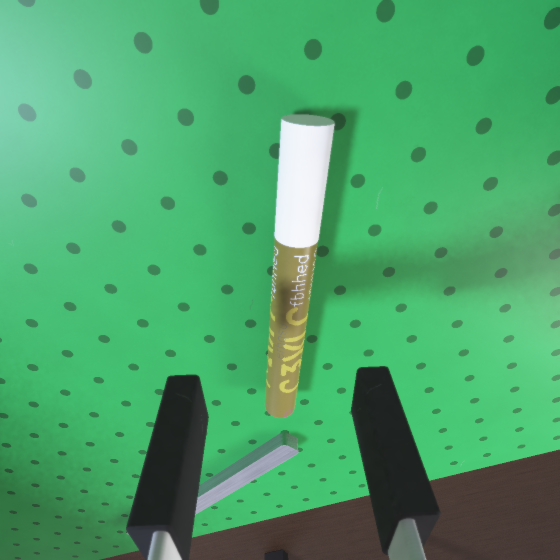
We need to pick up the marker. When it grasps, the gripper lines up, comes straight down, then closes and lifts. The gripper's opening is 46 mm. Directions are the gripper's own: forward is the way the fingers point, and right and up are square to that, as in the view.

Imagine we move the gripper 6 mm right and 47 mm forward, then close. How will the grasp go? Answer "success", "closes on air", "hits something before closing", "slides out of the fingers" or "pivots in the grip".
success
